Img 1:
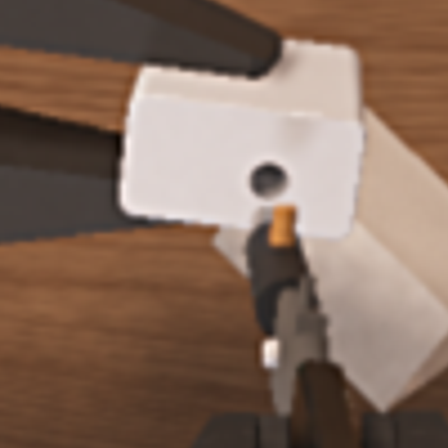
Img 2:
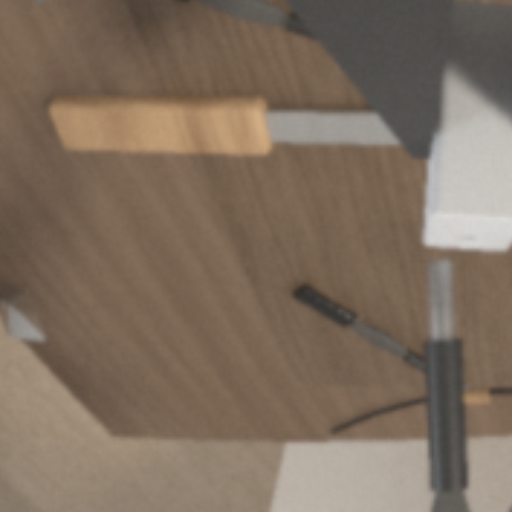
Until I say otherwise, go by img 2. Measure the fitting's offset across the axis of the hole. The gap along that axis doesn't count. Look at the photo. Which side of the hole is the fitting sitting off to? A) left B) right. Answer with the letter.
A
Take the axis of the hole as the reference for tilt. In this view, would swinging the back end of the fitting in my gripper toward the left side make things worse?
No
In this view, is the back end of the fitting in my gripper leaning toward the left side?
No
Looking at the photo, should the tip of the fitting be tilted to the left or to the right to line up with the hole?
To the right.
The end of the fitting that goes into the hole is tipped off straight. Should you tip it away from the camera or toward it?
away
